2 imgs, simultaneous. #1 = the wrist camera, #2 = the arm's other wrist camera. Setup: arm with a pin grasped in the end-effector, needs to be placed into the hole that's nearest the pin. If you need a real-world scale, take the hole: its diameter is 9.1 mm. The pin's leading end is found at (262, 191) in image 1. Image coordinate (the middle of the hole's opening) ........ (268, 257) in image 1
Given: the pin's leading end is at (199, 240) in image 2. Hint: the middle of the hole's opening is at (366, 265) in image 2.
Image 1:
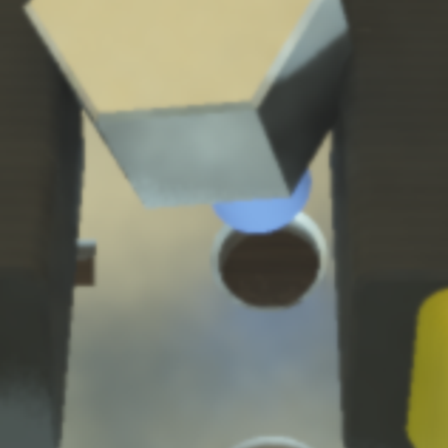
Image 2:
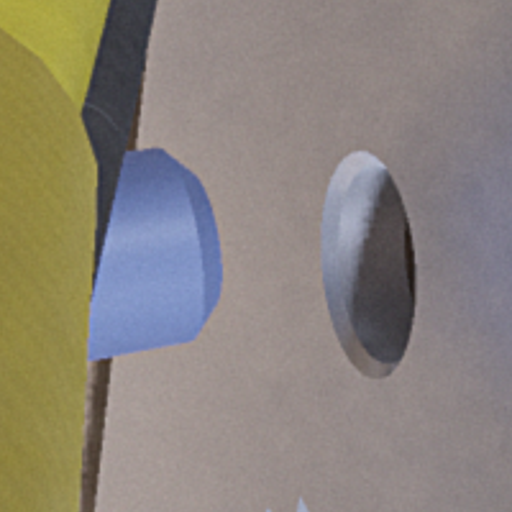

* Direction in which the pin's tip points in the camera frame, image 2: [0.92, -0.17, 0.35]
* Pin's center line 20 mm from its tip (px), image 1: (214, 79)
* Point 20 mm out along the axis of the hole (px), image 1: (249, 156)
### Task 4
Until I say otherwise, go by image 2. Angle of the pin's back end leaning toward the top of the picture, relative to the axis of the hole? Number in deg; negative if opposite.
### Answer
-4.9
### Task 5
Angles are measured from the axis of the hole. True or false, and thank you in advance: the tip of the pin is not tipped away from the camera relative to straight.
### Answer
True
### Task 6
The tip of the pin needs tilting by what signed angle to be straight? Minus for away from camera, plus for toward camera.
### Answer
-3.5°
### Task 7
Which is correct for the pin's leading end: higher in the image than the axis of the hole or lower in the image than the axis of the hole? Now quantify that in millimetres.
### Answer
1.8 mm higher
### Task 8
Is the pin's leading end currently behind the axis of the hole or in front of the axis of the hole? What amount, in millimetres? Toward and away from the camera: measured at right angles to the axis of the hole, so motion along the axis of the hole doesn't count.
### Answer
2.6 mm behind
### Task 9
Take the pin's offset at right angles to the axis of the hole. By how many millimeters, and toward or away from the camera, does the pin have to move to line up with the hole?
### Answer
2.6 mm toward the camera.
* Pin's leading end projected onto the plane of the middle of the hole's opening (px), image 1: (268, 225)
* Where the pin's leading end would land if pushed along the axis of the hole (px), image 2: (339, 229)
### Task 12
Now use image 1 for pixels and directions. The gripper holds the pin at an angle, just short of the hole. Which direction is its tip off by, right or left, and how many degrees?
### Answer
Right, 5.9 degrees
